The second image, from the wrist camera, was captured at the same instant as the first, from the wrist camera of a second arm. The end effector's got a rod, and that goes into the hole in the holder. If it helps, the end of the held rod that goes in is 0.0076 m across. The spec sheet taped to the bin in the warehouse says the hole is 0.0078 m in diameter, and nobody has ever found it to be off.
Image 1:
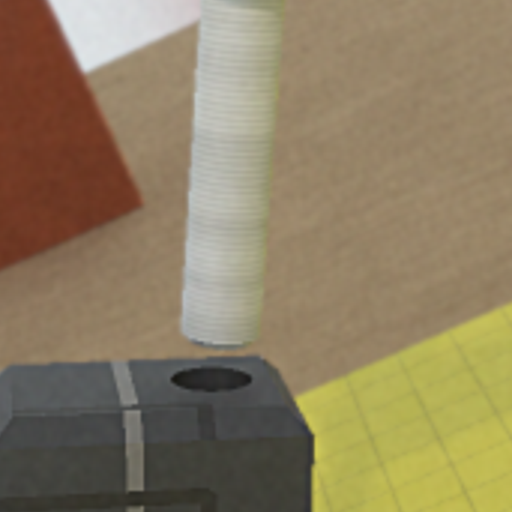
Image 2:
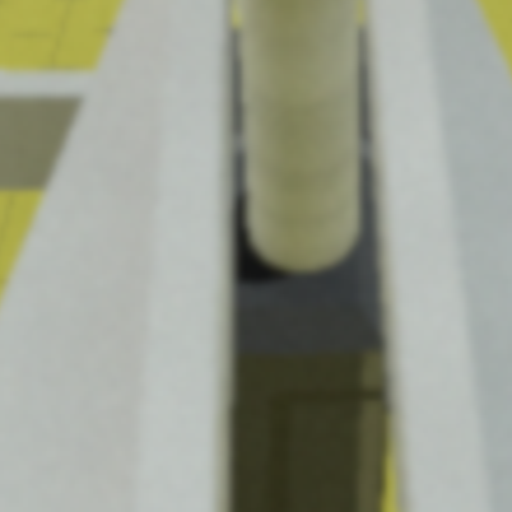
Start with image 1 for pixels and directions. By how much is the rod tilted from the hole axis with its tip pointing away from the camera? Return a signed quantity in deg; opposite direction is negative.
1
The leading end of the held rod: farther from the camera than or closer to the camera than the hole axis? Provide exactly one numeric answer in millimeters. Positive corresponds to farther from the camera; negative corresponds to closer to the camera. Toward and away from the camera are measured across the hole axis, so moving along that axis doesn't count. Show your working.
Image 1: tip at (219, 340), hole at (211, 379)
Image 2: tip at (304, 228), hole at (255, 238)
Let g be the gap along the axis, d the offset away from image 1's camera, and s the offset to the right in image 1
s ≈ 0.8 mm
In image 1 it looks 3.7 mm out along the axis: 0.95 g + 0.3 d = 3.7
In image 2 it looks 3.4 mm across the axis (right is positive): 0.99 d - 0.12 s = 3.4
Solving: g = 2.8 mm, d = 3.5 mm
So: 3.5
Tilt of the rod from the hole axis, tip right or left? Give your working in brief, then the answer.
Tip at (219, 340)
30 mm back along its center line: (241, 23)
If it were straight, that would be at (219, 21)
The difference has a component of 22.1 px right
At about 11.08 px/mm, that's 22.1 / 11.08 = 2.0 mm
Its tail end leans asin(2.0 / 30) = 4° that way, so its tip points left
So: left
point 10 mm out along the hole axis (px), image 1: (211, 276)
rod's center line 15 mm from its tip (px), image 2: (300, 104)
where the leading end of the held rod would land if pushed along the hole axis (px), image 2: (304, 252)
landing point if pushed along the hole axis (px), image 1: (219, 368)
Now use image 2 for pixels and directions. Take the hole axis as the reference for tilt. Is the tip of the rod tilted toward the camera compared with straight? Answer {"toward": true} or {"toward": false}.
{"toward": false}
